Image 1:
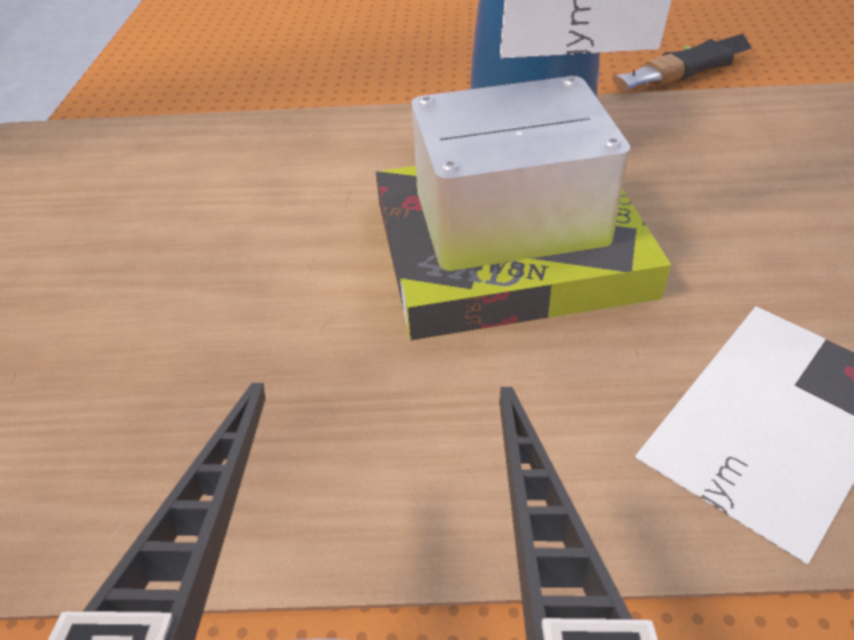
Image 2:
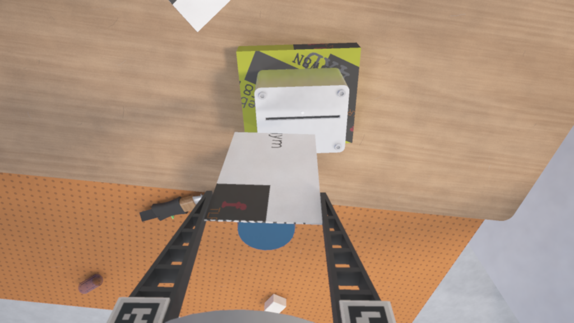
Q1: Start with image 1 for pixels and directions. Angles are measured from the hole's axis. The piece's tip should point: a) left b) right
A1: b
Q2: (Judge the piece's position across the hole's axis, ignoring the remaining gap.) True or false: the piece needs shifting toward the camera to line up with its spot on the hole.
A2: True
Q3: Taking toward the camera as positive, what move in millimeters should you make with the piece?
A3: 6 mm
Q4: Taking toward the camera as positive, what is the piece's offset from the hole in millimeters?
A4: -6 mm
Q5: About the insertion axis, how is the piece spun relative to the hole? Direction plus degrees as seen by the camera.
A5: CW 2°
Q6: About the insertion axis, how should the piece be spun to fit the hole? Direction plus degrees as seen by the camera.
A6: CCW 2°
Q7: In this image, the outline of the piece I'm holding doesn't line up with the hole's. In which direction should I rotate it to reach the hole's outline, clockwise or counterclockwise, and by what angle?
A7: Counterclockwise, 2°.
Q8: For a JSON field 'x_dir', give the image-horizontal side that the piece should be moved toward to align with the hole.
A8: left
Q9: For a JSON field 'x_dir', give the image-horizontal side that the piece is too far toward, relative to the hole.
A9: right
